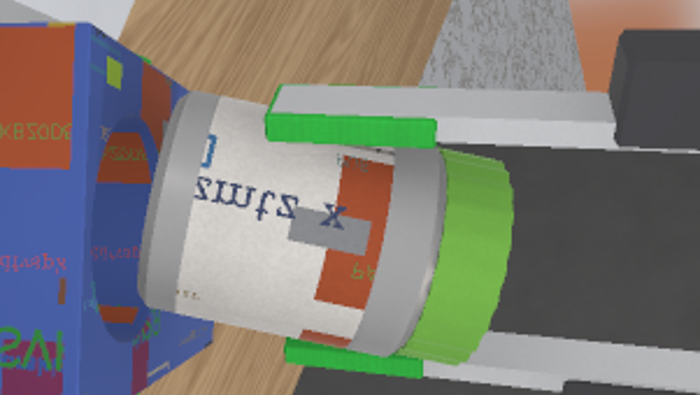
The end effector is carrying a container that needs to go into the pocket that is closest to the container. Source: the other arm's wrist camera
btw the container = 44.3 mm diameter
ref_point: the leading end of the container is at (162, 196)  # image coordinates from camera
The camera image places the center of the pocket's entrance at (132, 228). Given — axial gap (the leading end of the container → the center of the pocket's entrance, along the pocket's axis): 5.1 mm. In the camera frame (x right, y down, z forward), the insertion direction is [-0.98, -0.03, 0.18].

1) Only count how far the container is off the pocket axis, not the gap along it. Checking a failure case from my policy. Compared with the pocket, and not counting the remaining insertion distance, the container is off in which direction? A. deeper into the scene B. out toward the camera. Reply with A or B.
A

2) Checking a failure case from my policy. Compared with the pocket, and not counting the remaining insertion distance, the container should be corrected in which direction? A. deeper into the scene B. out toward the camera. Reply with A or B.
B

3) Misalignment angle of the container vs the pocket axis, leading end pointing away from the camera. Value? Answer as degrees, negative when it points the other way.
-10

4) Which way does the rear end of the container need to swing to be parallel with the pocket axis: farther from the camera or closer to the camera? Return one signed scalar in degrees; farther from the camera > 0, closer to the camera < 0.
-10

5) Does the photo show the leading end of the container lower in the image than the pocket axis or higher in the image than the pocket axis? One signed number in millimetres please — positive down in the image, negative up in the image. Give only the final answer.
-6.6

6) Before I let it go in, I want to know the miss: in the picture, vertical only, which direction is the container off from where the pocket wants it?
Up

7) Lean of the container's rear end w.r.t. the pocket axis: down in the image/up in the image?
Down

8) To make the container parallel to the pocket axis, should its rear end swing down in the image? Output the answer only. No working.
No

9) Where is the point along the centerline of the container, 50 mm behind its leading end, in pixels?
(405, 248)

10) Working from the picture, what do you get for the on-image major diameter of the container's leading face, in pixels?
201 px

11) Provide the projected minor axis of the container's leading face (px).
21 px

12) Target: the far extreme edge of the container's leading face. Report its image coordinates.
(171, 196)

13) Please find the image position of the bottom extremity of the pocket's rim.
(129, 342)

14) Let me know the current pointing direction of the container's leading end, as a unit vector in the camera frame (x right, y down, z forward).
[-0.98, -0.21, 0.00]

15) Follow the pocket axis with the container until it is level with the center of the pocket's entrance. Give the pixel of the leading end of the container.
(137, 195)

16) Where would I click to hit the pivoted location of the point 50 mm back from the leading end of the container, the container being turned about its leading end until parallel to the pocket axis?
(415, 203)
